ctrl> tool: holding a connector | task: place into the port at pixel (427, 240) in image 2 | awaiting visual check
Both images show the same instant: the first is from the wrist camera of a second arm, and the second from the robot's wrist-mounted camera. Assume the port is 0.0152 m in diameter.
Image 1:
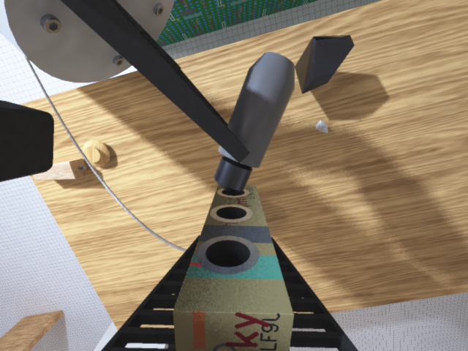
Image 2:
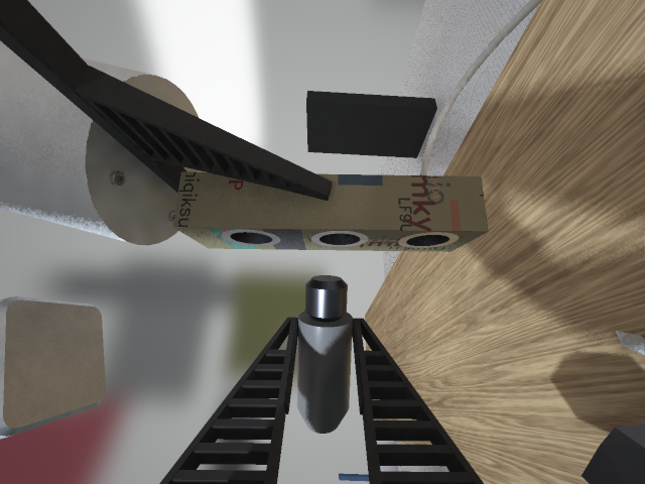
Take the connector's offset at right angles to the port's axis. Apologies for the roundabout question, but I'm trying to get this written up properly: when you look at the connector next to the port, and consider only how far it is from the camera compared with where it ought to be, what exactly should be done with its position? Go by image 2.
Move it farther from the camera

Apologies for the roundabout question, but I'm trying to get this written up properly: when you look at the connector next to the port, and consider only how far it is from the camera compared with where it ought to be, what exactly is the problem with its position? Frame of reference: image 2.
It's too close to the camera

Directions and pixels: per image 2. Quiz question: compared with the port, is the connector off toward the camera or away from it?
Toward it

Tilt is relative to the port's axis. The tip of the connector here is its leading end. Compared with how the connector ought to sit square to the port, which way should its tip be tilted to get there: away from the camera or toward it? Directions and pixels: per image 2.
Away from the camera

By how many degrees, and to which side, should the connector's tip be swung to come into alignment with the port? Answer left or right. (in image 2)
5 degrees, left

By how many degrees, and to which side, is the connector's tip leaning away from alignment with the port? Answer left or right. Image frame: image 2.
5 degrees, right

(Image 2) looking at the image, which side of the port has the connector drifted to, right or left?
left
